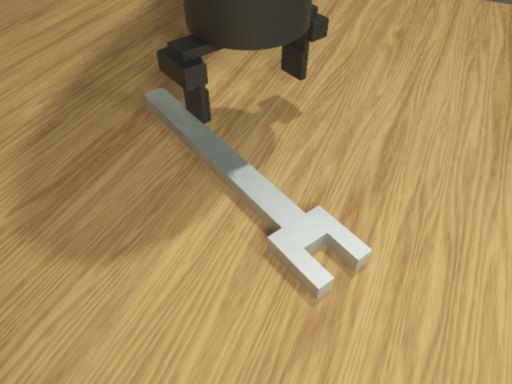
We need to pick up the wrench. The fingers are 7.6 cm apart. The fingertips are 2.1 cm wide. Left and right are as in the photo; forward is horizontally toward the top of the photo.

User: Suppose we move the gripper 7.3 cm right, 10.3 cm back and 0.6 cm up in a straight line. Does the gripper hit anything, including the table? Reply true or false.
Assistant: false
